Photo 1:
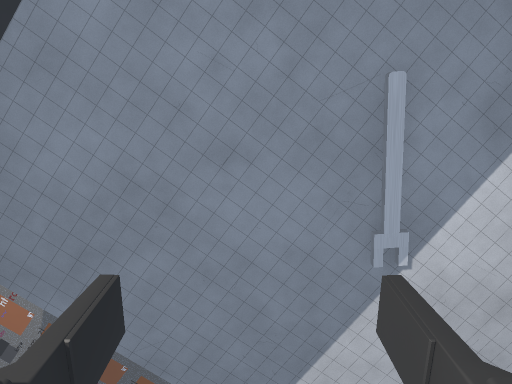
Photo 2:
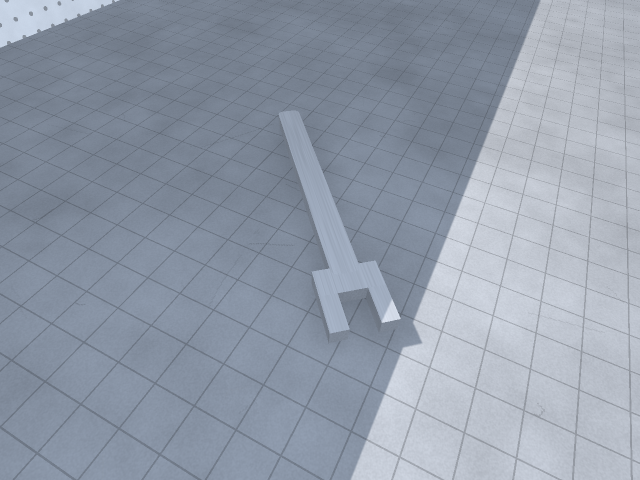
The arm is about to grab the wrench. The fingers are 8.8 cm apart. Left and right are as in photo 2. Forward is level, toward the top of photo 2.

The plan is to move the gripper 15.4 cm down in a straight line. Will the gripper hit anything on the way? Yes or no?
No
